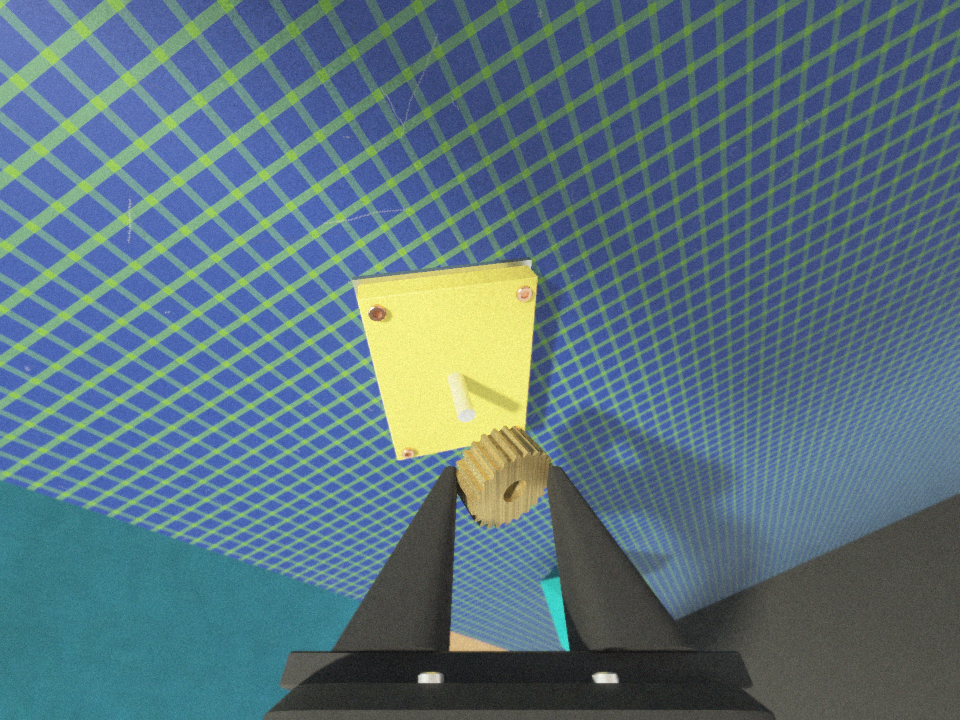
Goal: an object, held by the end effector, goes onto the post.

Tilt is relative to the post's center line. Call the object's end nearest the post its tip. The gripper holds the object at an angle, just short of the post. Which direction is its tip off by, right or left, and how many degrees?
Left, 17 degrees
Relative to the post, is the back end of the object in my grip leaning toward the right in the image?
Yes
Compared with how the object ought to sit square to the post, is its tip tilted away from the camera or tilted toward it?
Away from the camera
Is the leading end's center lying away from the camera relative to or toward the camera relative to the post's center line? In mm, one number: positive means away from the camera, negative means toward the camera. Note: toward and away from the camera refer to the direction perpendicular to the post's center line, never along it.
6.5
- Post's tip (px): (466, 415)
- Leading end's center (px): (492, 462)
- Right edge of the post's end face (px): (475, 412)
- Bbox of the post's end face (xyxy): [457, 409, 475, 422]
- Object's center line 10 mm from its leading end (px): (508, 483)
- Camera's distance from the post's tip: 13.6 cm
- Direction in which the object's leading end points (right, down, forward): [-0.49, -0.44, 0.75]
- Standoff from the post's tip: 18.7 mm
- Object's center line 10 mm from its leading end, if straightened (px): (500, 487)
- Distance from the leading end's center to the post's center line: 7.6 mm
